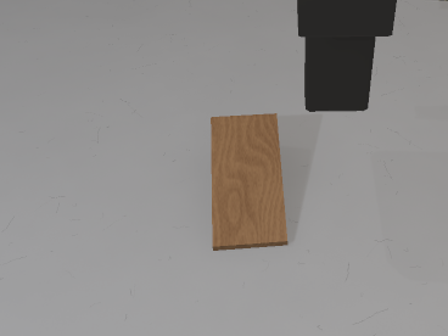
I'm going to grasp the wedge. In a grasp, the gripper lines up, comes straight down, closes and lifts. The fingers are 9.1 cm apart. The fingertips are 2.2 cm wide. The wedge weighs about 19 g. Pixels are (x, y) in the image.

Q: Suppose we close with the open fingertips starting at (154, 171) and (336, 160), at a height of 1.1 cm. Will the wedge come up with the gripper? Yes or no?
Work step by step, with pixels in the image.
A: Way in: clear.
The fingers overlap it by 0.7 cm from their tips.
Width at the pads: 3.3 cm
Once gripped, the pads press on it head-on.
Weight: about 19 g
Center of mass: (247, 169), 0.0 cm horizontally from the middle of where it's gripped
The pads can hold that.
Answer: Yes
